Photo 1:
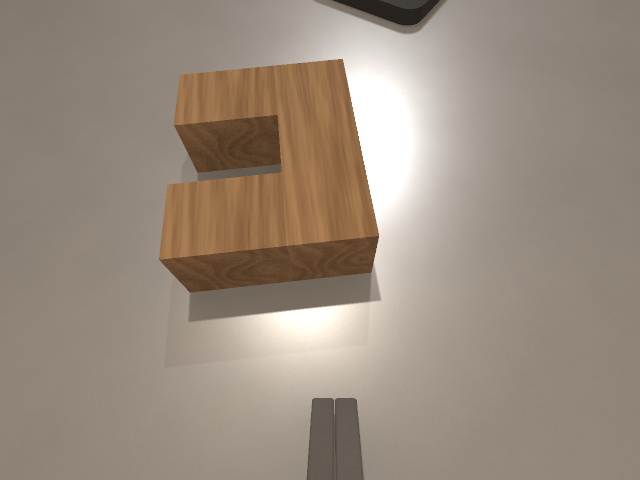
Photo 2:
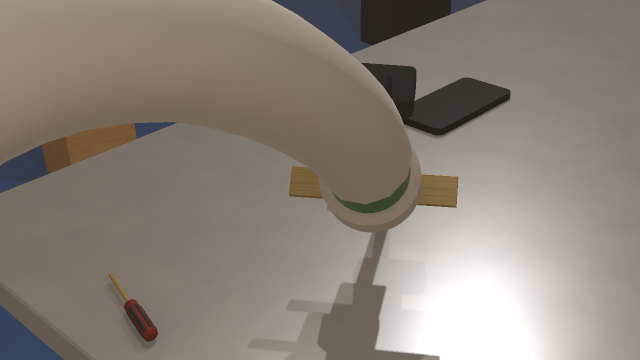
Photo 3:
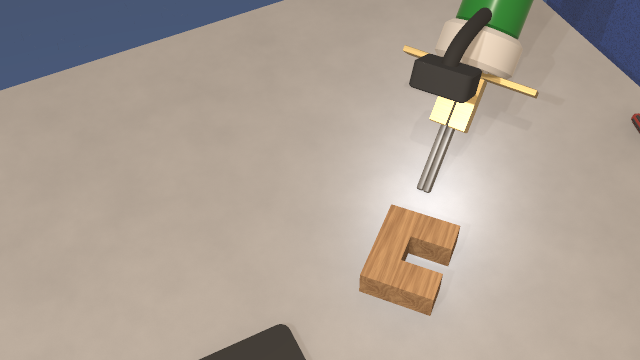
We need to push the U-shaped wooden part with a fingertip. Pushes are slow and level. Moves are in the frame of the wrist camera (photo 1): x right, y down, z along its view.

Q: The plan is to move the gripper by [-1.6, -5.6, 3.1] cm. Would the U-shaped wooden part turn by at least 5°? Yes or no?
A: No

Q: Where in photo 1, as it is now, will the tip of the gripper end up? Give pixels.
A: [289, 221]

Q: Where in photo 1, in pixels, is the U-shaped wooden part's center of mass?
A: [279, 168]
